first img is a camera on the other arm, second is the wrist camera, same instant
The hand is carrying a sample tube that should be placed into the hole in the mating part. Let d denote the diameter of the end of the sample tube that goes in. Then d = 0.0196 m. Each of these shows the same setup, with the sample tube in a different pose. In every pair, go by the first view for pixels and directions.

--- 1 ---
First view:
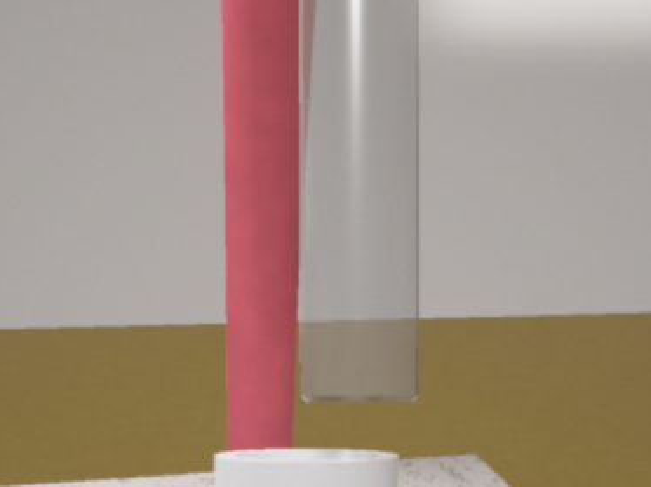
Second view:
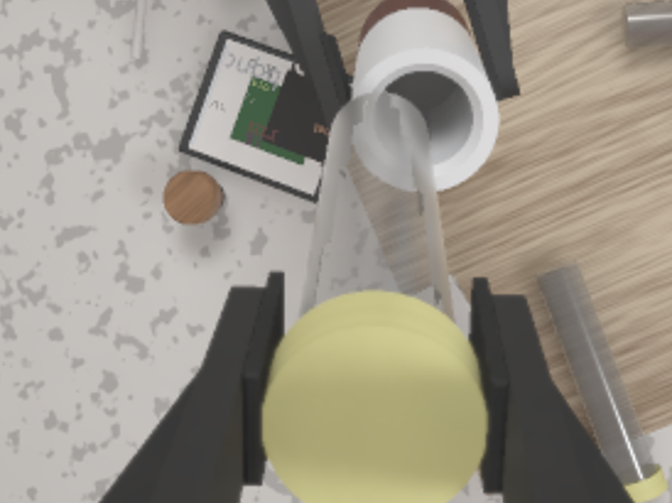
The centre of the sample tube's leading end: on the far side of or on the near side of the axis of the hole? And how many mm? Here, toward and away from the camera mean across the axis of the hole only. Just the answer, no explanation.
near side, 1.5 mm
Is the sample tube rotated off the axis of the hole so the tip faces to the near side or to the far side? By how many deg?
0°
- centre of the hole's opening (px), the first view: (306, 454)
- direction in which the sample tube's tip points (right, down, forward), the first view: [0.00, 1.00, 0.03]
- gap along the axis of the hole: 8.9 mm

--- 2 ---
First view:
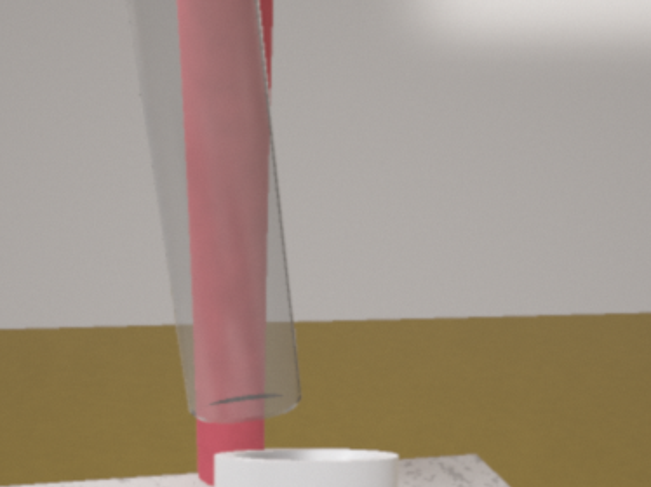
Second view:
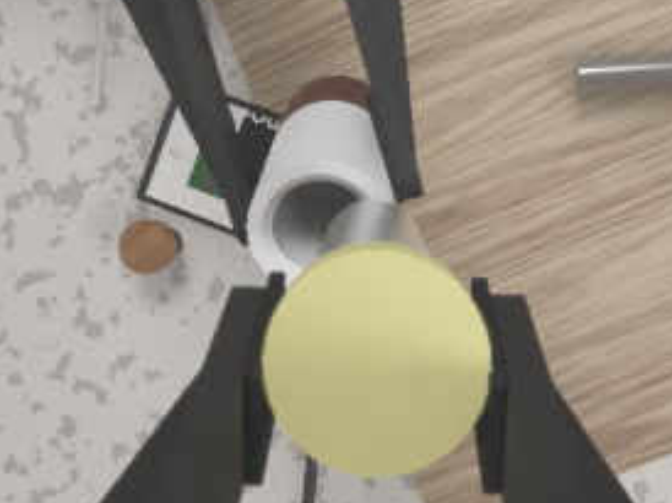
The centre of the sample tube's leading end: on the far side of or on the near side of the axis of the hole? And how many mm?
far side, 4.2 mm
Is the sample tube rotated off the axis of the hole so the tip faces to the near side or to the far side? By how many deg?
far side, 15°
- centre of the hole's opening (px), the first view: (306, 454)
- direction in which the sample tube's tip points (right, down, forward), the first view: [0.10, 0.95, 0.29]
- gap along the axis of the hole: 7.9 mm

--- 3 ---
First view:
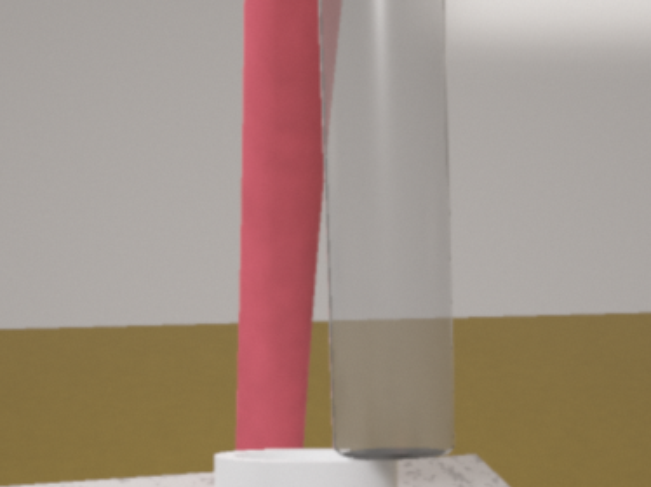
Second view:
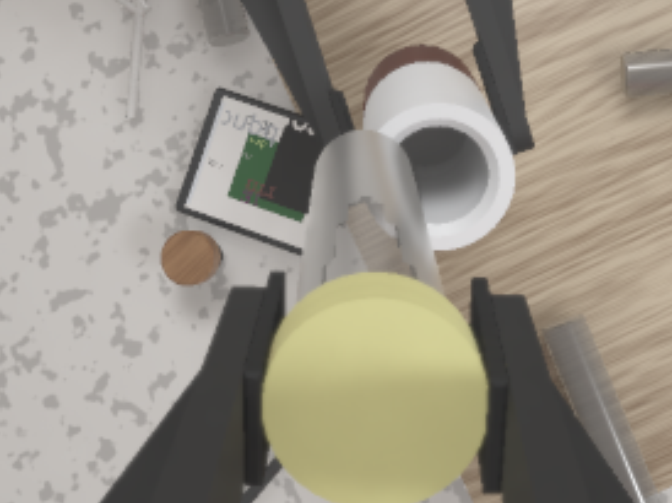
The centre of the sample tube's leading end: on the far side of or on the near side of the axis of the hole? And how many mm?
near side, 4.3 mm
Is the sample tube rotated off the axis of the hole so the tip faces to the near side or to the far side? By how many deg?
far side, 3°
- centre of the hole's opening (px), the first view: (306, 454)
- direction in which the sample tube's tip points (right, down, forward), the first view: [0.03, 1.00, 0.07]
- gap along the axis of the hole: 0.6 mm

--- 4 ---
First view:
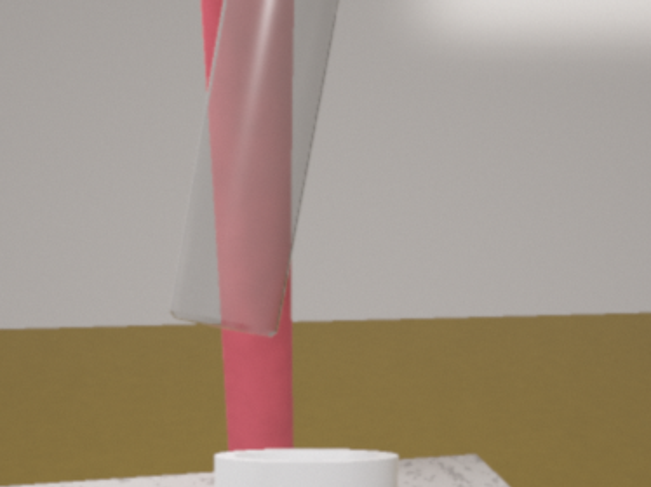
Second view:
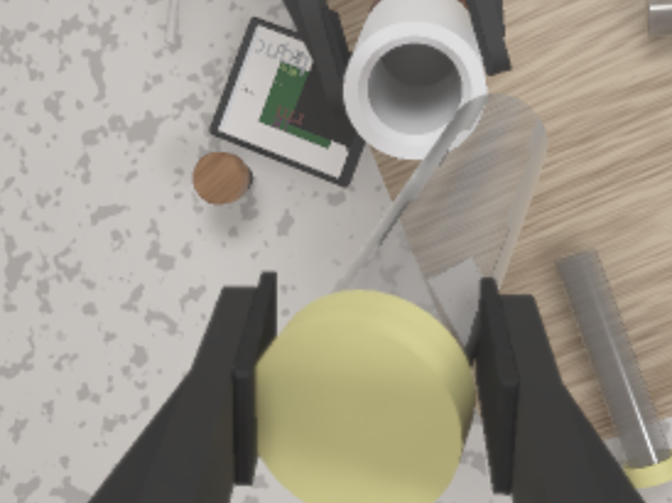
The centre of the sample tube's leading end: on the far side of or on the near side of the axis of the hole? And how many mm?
far side, 9.4 mm
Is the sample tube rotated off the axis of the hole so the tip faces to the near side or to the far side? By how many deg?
far side, 4°
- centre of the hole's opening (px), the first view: (306, 454)
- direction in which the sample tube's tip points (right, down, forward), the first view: [-0.19, 0.98, 0.08]
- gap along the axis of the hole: 22.3 mm

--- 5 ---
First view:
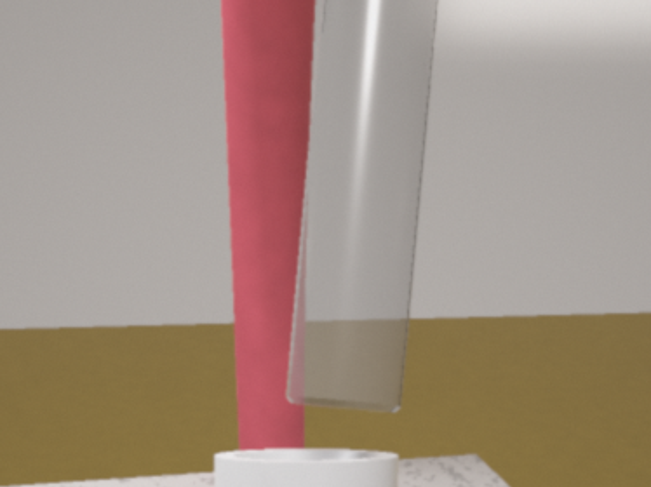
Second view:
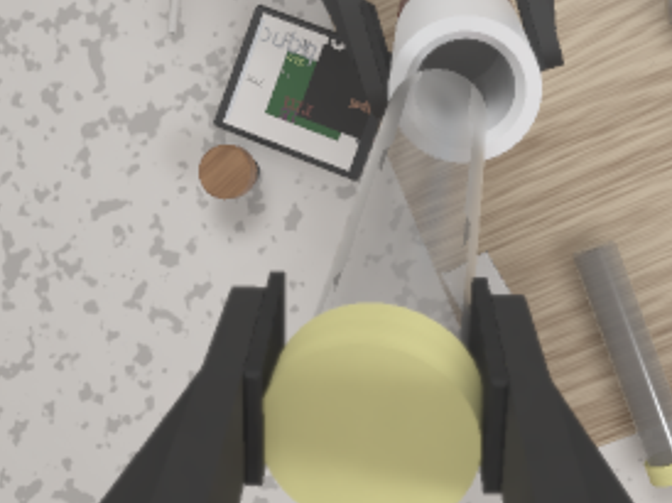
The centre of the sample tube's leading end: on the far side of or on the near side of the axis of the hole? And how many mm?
far side, 1.2 mm
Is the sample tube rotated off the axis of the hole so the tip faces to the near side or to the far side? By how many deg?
near side, 1°
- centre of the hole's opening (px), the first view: (306, 454)
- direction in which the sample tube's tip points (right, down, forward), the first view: [-0.09, 1.00, 0.01]
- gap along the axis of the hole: 8.0 mm

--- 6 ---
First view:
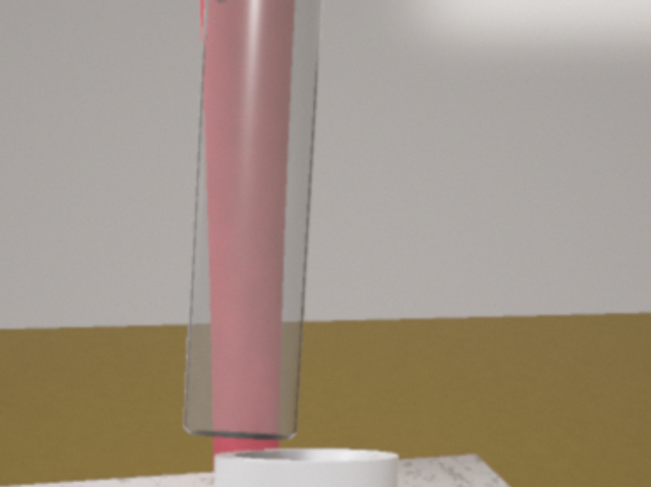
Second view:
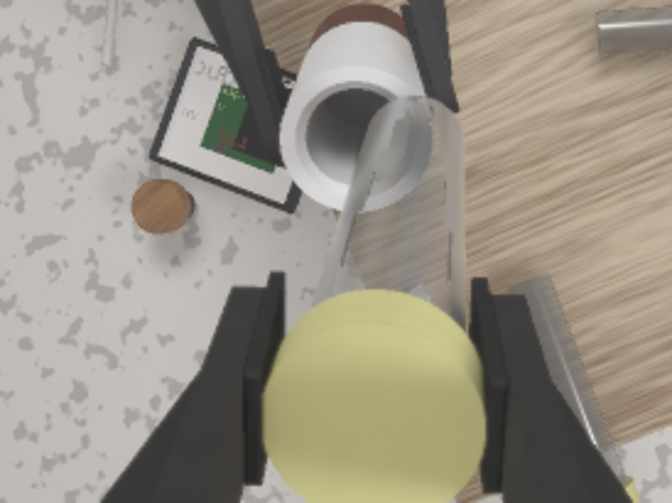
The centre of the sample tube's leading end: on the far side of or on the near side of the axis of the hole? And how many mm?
far side, 3.4 mm
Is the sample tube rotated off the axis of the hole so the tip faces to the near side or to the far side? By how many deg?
far side, 2°
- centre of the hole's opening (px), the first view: (306, 454)
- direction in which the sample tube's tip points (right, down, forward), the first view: [-0.06, 1.00, 0.06]
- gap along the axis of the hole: 3.3 mm
